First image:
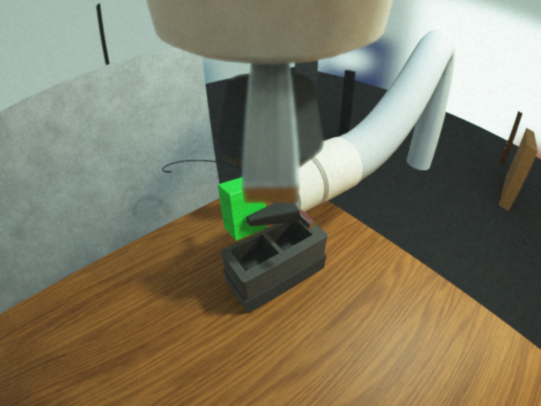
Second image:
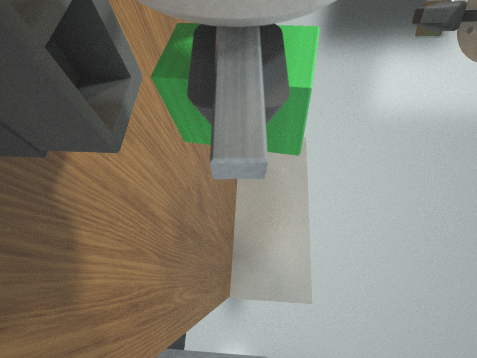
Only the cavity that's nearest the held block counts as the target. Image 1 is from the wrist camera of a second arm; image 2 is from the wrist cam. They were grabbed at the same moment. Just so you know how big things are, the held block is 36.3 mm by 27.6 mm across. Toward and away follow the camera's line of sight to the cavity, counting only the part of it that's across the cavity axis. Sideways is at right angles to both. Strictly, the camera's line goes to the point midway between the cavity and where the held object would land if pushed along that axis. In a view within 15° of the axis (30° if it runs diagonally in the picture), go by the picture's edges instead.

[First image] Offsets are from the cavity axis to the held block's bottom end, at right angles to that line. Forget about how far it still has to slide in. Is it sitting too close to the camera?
No
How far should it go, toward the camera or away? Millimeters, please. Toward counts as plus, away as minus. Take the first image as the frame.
+4.5 mm
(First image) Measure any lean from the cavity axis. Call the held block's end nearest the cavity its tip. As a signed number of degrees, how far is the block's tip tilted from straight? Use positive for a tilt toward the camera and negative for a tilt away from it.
+10°
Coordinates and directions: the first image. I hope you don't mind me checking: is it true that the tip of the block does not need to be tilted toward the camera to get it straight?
Yes
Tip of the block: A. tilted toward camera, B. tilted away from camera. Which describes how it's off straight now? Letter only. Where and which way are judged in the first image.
A
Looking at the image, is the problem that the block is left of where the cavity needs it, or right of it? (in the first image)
It's left of it.
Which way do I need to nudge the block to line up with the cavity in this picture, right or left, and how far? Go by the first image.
Right, 6.8 mm
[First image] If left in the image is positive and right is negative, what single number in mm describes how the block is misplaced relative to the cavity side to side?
+6.8 mm
